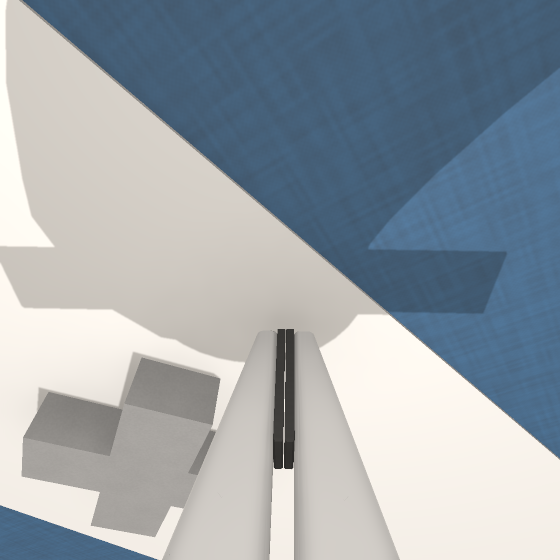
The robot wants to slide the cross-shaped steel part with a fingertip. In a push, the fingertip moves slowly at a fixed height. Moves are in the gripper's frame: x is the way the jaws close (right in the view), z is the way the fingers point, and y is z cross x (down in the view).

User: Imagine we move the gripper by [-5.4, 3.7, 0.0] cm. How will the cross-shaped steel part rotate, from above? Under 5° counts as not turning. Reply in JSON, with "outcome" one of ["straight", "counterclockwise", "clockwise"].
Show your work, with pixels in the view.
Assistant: The push goes from [285, 343] to [134, 413].
In the view, it goes mostly left.
The center of mass is at [149, 459]. Projected to the push's height, it's at [150, 454].
The push's line passes above the center of mass.
Pushing left, above the center of mass, turns it counterclockwise.
Answer: {"outcome": "counterclockwise"}
